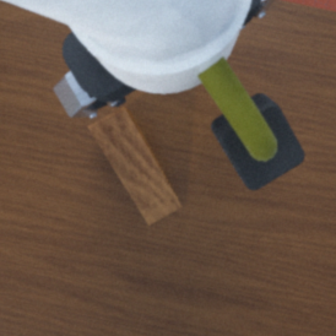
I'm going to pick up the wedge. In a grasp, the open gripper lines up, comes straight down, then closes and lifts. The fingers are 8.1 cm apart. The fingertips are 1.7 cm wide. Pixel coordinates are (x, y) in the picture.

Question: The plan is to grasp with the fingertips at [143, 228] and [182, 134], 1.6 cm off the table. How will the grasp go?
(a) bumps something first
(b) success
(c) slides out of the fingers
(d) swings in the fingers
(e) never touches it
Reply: c
